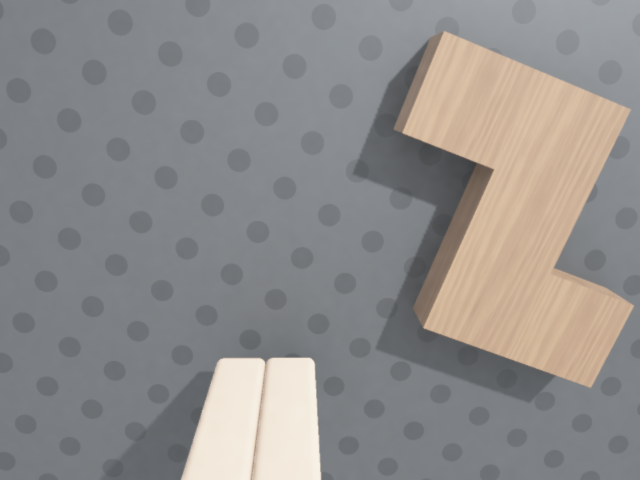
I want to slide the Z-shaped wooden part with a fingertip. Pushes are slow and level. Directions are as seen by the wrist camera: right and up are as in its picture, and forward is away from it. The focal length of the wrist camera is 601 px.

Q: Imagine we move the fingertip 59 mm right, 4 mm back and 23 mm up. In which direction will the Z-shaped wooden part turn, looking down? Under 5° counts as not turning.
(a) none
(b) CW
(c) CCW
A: c
